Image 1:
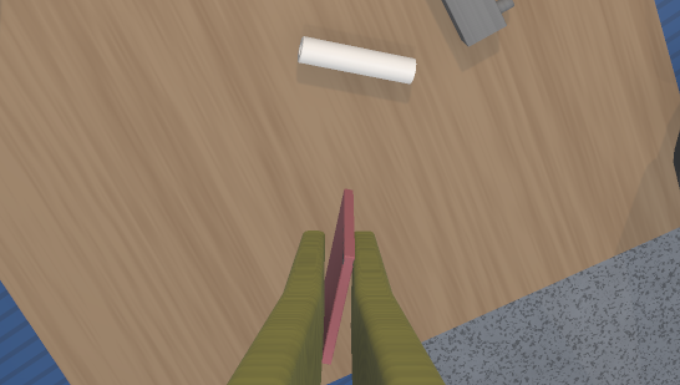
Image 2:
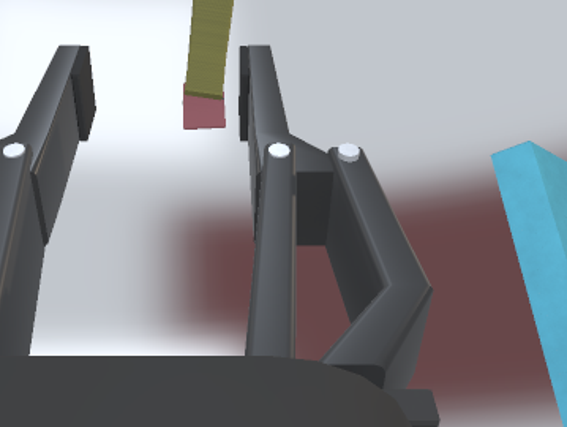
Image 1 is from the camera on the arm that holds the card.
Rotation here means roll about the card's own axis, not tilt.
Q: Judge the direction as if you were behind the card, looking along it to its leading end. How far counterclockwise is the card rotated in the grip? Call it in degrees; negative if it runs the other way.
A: -10
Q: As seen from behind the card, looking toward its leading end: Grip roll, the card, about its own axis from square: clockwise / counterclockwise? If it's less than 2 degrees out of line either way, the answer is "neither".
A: clockwise
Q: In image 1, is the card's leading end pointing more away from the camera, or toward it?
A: away
